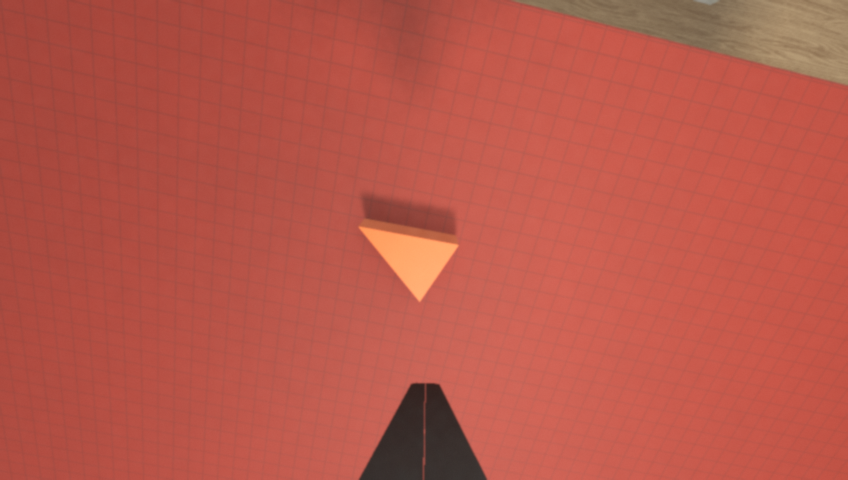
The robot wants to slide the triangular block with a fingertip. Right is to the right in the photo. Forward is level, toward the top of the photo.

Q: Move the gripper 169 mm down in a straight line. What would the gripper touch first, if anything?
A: The triangular block
